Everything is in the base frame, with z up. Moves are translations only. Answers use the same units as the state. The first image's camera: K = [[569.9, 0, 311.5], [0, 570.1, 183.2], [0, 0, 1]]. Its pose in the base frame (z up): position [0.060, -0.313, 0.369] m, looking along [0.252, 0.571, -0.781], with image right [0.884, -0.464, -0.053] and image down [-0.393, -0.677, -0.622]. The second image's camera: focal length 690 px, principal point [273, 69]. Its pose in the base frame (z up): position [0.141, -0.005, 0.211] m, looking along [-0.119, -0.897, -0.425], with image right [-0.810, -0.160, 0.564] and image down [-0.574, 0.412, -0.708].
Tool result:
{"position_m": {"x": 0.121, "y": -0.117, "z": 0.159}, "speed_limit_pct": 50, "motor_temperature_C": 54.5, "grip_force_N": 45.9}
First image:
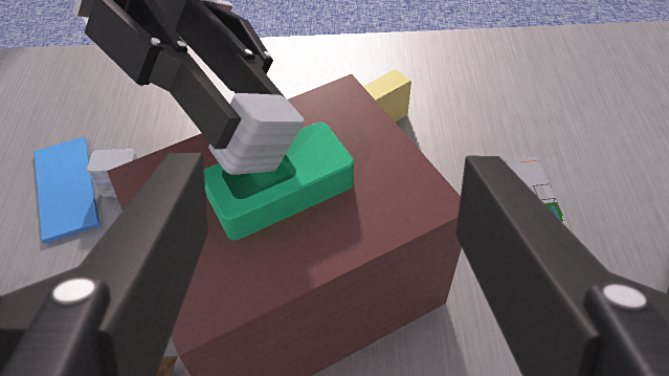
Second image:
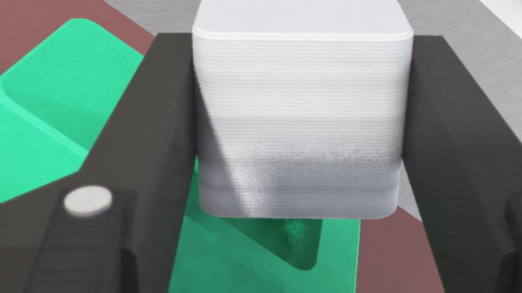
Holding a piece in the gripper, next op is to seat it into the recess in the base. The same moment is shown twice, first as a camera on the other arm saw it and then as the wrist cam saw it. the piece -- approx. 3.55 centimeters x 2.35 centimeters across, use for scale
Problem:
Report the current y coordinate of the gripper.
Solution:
-0.117 m
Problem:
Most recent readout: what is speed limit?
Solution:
50%
